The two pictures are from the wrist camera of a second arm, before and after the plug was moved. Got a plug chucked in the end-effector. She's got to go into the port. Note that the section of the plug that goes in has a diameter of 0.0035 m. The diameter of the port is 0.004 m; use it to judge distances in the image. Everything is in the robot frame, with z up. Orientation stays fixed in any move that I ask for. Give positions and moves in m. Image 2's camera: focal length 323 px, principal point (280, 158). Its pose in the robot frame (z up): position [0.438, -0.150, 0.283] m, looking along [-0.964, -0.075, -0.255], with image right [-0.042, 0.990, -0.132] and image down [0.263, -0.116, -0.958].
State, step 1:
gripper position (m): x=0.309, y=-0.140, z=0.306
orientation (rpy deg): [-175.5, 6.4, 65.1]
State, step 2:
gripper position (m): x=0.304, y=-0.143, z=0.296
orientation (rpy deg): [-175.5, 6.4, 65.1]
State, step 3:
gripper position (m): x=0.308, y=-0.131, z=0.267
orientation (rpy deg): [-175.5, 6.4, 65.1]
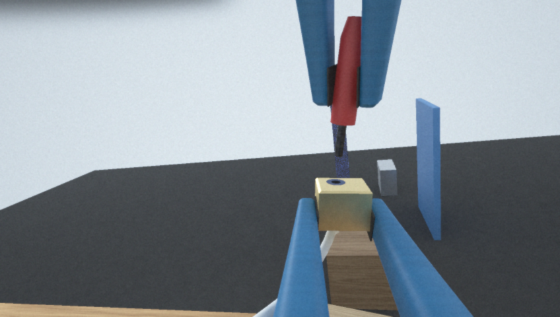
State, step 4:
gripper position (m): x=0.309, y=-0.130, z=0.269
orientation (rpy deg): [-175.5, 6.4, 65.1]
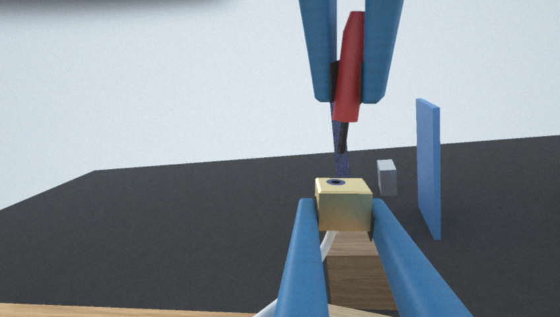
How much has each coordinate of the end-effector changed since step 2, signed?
x=0.005, y=0.013, z=-0.027
